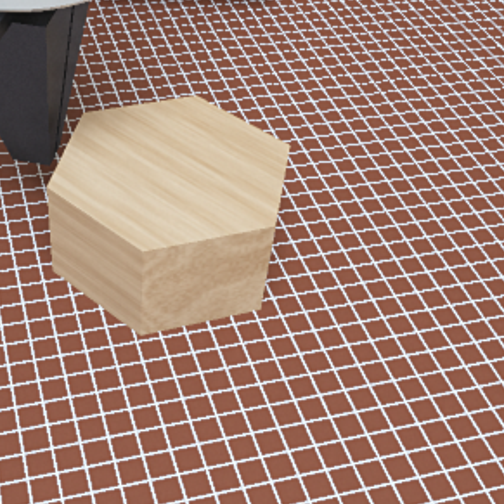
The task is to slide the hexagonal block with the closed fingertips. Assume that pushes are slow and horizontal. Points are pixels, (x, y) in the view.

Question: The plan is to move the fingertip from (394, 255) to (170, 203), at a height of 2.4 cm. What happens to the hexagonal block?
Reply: It slides along with almost no turn.
